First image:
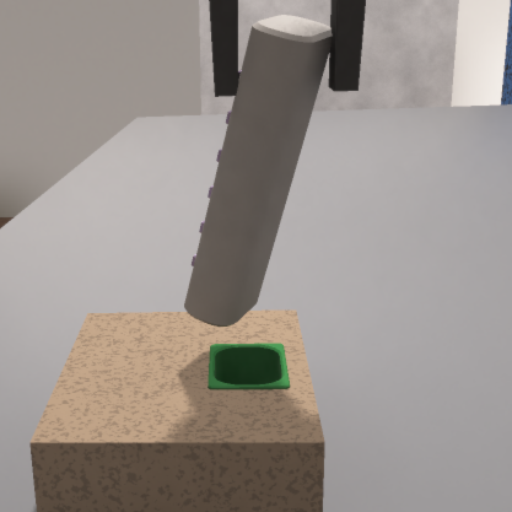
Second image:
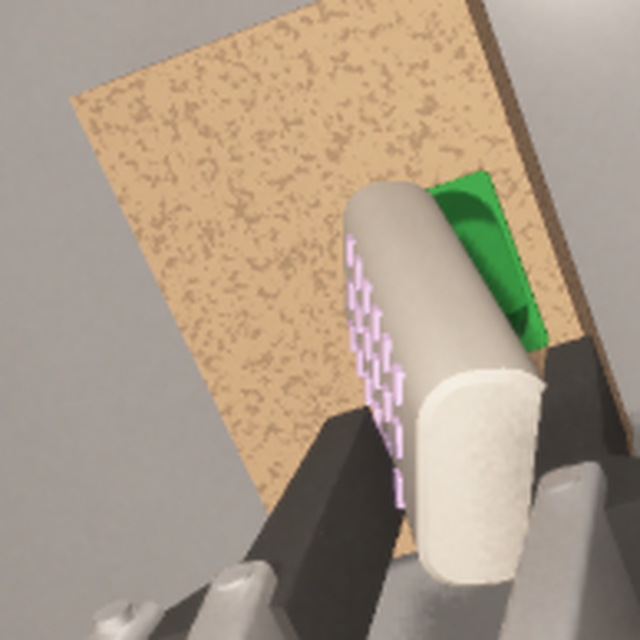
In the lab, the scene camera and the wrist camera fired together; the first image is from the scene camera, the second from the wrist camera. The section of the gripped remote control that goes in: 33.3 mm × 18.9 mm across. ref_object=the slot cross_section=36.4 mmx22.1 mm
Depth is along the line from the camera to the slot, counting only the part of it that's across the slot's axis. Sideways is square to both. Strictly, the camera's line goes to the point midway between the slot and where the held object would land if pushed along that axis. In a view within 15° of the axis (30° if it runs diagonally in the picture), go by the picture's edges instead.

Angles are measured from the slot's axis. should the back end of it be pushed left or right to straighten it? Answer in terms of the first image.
left

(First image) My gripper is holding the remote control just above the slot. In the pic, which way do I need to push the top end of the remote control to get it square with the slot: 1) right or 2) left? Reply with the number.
2

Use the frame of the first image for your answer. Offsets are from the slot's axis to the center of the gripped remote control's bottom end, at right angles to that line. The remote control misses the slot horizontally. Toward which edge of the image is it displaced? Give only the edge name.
left

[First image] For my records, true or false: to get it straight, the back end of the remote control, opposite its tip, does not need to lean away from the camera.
False

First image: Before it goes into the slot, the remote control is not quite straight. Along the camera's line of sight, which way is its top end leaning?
Toward the camera

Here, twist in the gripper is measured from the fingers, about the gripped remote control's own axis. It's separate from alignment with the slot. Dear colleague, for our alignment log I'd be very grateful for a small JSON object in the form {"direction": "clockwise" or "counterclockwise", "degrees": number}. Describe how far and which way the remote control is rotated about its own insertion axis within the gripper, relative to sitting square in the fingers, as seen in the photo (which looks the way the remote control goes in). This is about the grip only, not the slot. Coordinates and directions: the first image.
{"direction": "clockwise", "degrees": 23}

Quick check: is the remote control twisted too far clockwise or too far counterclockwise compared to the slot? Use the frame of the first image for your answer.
clockwise

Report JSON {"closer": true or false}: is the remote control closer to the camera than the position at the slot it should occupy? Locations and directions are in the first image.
{"closer": false}
